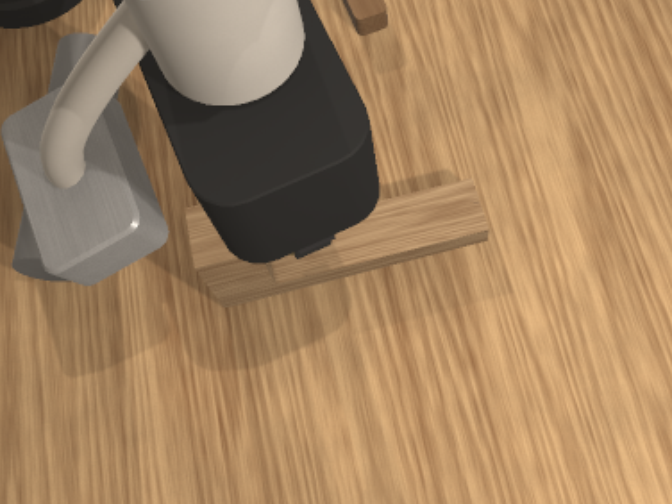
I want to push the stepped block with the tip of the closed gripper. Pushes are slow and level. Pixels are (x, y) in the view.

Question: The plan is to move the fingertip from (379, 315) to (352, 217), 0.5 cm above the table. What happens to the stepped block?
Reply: It slides, and turns counterclockwise by about 35° (seen from above).
